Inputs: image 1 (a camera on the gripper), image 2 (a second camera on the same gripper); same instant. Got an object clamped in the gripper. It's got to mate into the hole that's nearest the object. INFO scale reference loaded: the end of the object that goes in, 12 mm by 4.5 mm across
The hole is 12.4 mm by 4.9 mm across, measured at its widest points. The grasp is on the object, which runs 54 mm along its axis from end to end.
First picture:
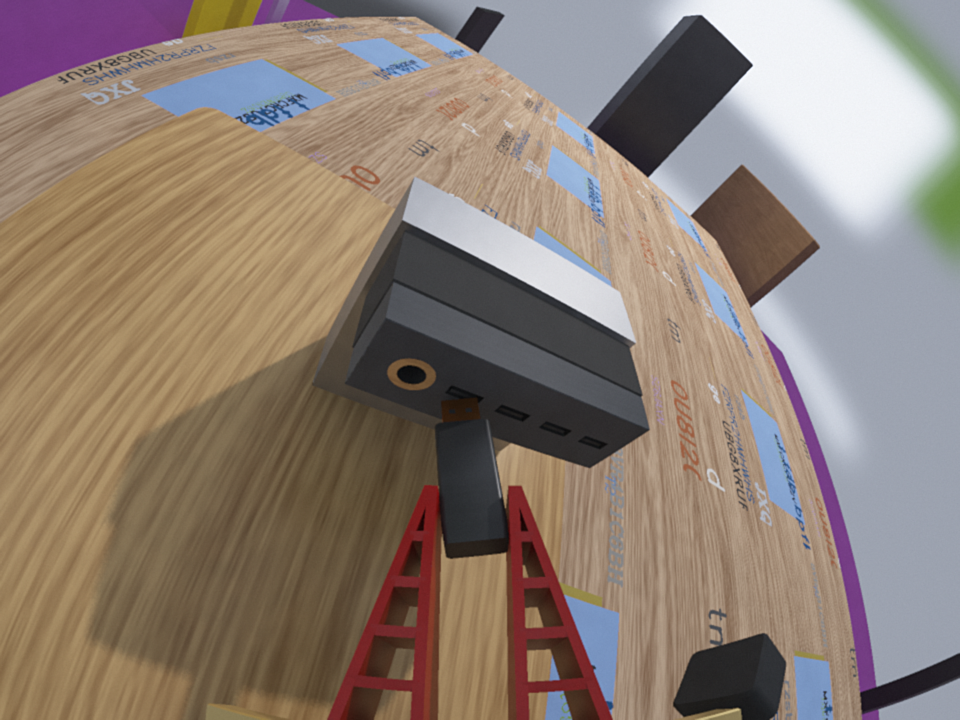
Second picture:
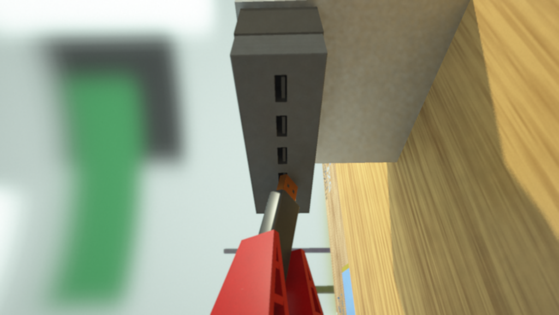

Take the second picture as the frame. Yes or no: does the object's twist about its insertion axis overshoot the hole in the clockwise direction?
No

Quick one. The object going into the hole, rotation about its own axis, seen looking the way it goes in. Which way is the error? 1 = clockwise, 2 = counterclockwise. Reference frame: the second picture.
2

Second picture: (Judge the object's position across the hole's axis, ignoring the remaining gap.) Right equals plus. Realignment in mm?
-3 mm

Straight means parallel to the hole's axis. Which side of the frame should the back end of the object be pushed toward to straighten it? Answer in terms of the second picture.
Right

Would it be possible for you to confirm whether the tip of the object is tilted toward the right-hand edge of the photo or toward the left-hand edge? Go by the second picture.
It is tilted toward the right-hand edge.
